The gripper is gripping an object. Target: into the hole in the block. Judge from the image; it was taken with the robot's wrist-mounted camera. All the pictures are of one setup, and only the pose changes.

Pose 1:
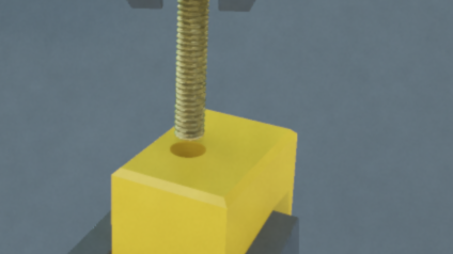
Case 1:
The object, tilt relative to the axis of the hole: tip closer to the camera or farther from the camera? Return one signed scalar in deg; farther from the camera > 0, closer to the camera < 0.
0

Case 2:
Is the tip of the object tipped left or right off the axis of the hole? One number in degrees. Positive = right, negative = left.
0

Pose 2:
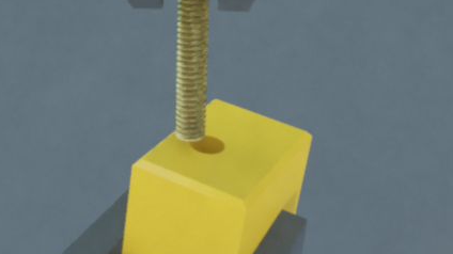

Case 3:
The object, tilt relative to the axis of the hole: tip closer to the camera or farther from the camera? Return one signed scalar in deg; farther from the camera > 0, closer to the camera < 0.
-4

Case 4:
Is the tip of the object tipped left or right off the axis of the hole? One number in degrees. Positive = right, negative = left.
6

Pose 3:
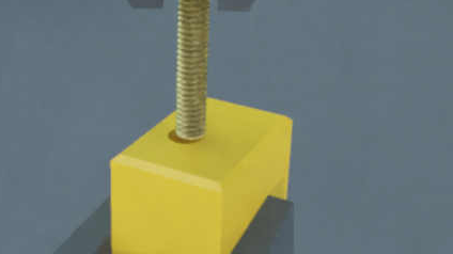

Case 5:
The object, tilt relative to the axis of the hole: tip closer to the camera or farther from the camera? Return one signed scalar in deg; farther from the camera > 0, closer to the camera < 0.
0

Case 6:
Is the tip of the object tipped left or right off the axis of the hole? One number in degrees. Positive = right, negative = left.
0

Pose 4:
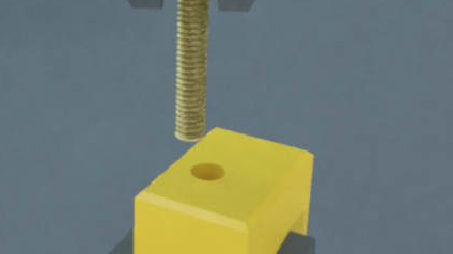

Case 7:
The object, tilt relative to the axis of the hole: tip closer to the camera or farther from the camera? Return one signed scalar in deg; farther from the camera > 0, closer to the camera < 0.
-2

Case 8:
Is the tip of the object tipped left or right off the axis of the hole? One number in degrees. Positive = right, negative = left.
0

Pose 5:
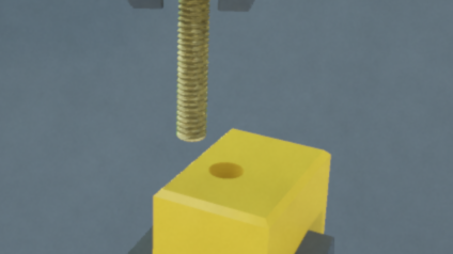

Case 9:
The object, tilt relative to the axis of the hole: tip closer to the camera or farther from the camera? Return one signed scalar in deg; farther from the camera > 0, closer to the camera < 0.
0

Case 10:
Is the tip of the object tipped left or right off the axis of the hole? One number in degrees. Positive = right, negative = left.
0

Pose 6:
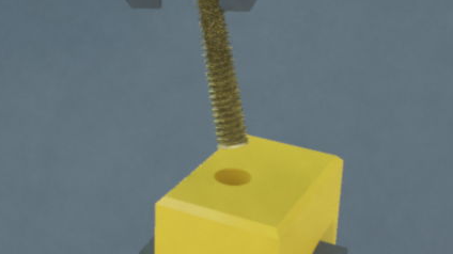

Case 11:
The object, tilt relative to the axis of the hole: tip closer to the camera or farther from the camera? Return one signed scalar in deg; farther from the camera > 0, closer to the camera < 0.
-16

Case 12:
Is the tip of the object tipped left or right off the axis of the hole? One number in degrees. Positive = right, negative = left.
12

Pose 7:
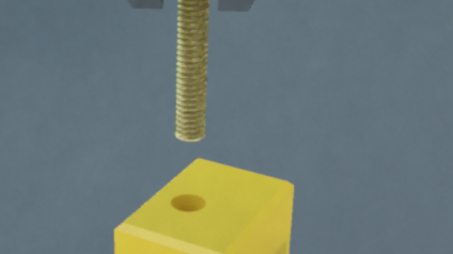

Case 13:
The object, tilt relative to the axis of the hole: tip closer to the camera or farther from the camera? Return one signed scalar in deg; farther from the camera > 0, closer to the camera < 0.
0

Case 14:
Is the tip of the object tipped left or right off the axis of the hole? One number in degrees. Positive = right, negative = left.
0

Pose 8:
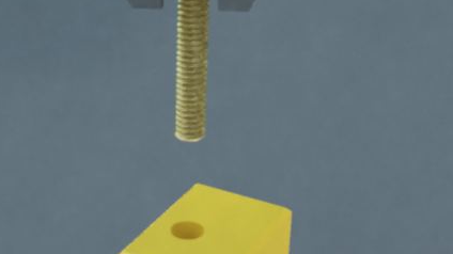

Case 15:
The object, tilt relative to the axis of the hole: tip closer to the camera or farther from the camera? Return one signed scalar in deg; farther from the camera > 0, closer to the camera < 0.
0

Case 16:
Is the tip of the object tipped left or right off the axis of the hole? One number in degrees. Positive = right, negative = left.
0
